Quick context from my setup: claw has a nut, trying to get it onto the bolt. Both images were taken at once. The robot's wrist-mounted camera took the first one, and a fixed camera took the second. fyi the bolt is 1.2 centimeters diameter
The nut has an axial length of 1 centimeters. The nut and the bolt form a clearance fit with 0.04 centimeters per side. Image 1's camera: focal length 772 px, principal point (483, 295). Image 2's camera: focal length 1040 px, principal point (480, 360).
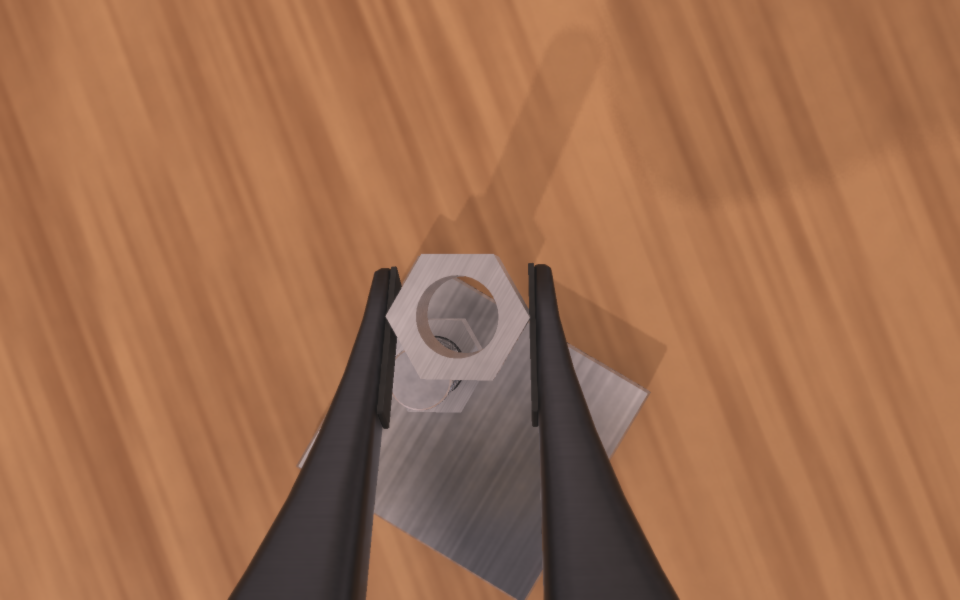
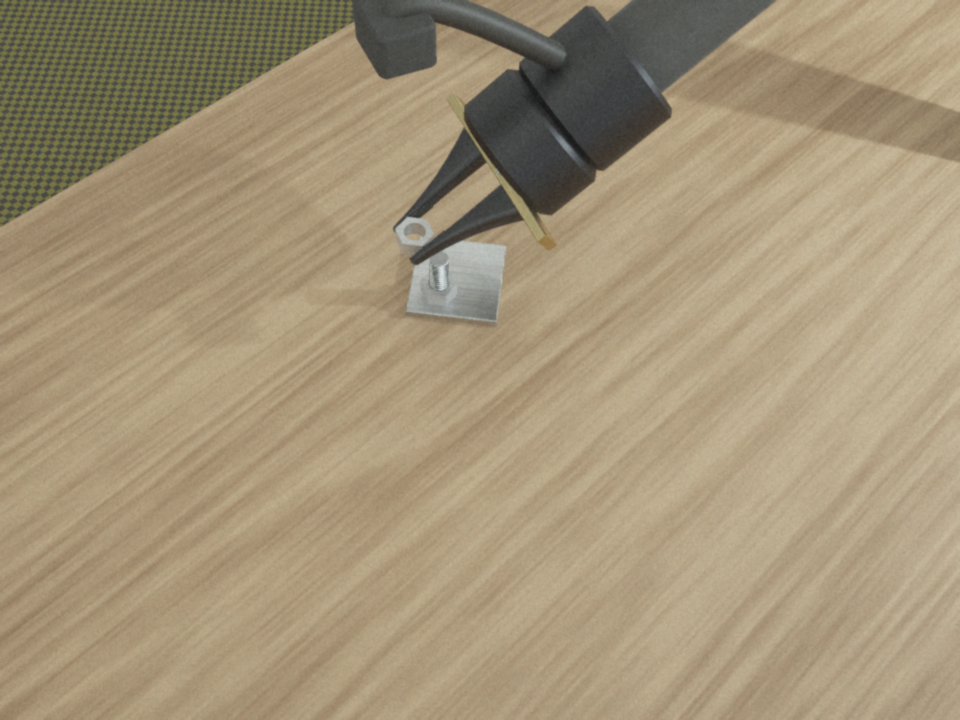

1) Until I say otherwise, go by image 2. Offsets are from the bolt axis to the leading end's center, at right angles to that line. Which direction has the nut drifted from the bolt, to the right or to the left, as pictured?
It has drifted to the left.
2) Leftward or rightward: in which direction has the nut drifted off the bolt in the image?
Leftward
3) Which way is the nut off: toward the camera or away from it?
Away from the camera, 3.8 mm.
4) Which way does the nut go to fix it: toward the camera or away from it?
Toward the camera, 3.8 mm.
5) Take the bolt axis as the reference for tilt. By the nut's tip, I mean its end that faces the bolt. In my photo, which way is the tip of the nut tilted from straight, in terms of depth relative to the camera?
Away from the camera
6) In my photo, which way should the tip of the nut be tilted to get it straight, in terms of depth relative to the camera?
Toward the camera
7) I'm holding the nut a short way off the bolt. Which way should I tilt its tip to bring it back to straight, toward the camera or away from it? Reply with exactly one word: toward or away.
toward
